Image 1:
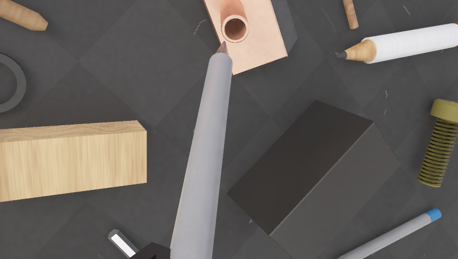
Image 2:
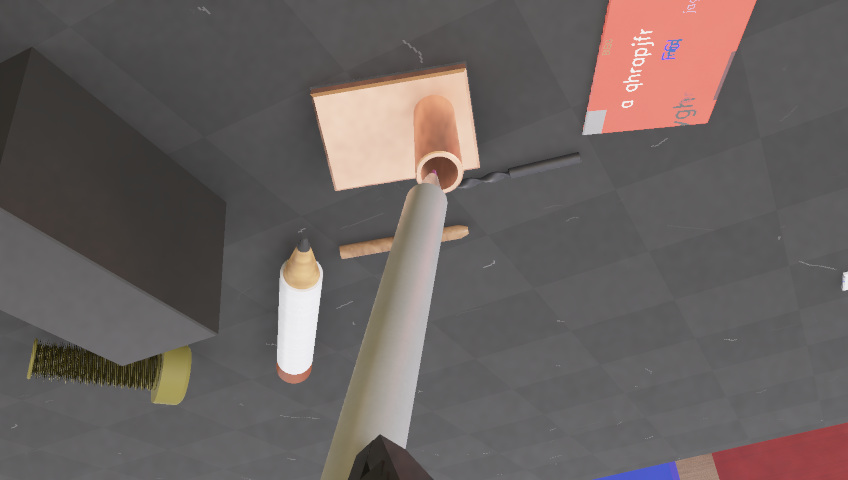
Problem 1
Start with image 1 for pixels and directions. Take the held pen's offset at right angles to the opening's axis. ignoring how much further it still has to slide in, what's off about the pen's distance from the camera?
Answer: it's too far
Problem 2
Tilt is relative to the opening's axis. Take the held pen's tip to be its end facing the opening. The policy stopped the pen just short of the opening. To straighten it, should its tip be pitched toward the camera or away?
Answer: Its tip should be pitched away from the camera.
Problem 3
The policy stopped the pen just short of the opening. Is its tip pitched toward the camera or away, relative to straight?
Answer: Its tip is pitched toward the camera.
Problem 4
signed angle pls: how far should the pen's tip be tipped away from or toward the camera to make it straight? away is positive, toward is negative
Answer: +7°
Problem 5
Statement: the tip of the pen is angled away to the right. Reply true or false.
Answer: true
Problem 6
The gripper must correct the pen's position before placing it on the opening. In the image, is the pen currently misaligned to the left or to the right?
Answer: To the left
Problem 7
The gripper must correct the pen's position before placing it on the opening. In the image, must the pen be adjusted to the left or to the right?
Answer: To the right
